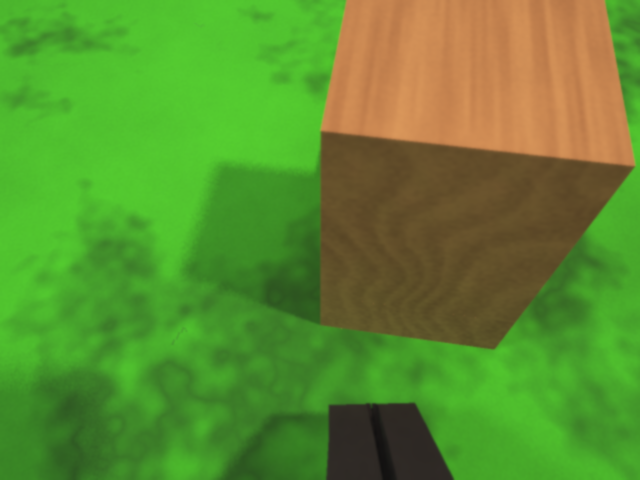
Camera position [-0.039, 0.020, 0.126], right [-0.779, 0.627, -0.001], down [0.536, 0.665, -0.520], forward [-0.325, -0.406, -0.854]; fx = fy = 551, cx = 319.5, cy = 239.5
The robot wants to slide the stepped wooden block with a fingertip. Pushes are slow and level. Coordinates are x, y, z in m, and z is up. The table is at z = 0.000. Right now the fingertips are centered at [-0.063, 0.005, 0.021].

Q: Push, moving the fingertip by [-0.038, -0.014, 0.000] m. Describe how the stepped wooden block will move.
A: It slides, and turns counterclockwise by about 10° (seen from above).

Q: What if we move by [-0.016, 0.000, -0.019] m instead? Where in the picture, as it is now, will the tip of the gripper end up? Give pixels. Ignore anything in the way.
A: [417, 388]

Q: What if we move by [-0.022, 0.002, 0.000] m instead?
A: [460, 351]
